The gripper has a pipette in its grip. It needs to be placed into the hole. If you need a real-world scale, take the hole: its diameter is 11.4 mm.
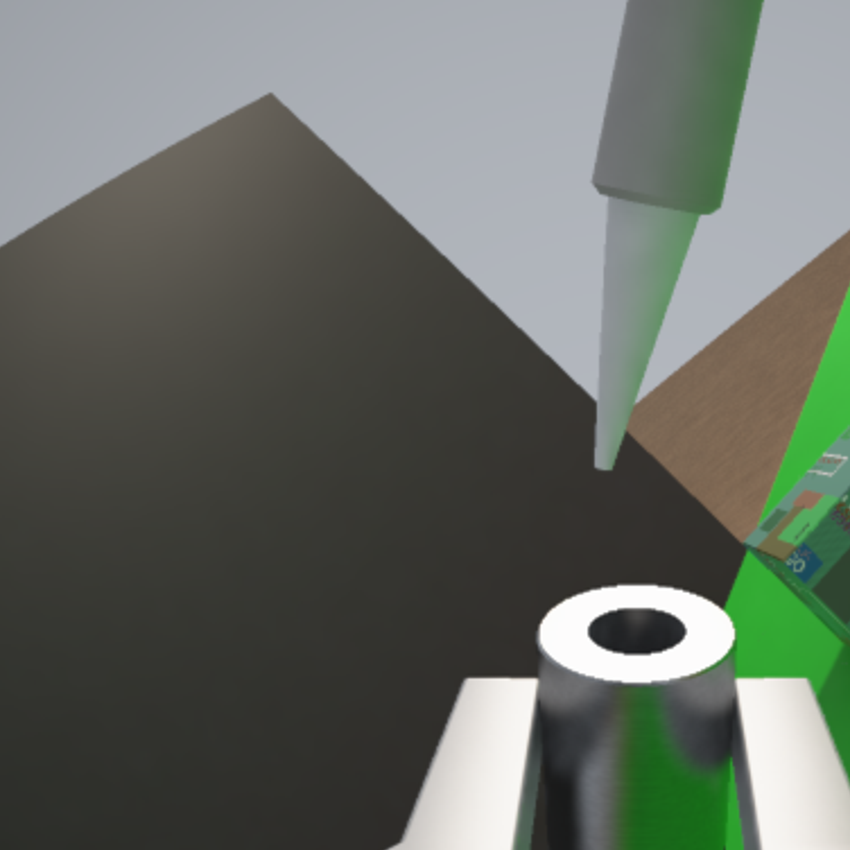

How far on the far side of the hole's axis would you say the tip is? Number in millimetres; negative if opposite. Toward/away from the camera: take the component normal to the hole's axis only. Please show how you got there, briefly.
Tip at (603, 467), hole at (636, 630)
Gap along the axis ≈ 19.2 mm
Pushed straight in, it lands at (605, 624)
Its miss has a component of 6.3 px to the far side
Scale that way ≈ 4.29 px/mm
Offset = 6.3 / 4.29 = 1.5 mm
Final answer: 1.5

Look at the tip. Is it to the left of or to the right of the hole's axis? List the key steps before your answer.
Tip at (603, 467), hole at (636, 630)
Gap along the axis ≈ 19.2 mm
Pushed straight in, it lands at (605, 624)
Its miss has a component of 31.6 px left
Scale that way ≈ 8.79 px/mm
Offset = 31.6 / 8.79 = 3.6 mm
Final answer: Left

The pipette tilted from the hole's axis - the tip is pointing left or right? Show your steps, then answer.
Tip at (603, 467)
30 mm back along its center line: (657, 190)
If it were straight, that would be at (600, 187)
The difference has a component of 57.2 px right
At about 9.96 px/mm, that's 57.2 / 9.96 = 5.7 mm
Its tail end leans asin(5.7 / 30) = 11° that way, so its tip points left
Final answer: Left

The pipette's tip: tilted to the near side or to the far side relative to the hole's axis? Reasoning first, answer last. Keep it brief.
If it were straight, the pipette would be seen about 69° from end-on
It's seen about 75° from end-on
Its tail end leans 75 - 69 = 6° to the far side, so its tip points to the near side
Final answer: Near side
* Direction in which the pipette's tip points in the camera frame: [-0.19, 0.93, 0.32]
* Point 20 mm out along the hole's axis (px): (636, 465)
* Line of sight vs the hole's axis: 61 degrees
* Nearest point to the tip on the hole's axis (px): (636, 472)
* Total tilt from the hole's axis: 12 degrees
